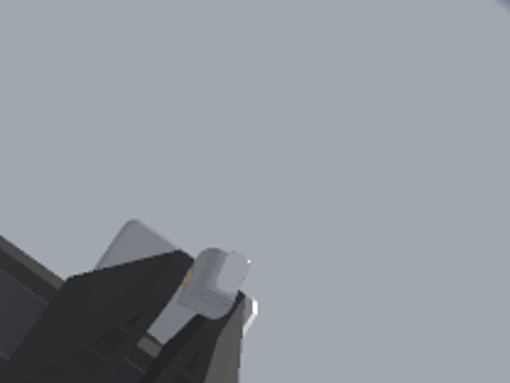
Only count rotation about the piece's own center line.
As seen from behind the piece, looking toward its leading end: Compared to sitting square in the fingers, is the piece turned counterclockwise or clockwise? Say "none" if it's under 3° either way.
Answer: clockwise
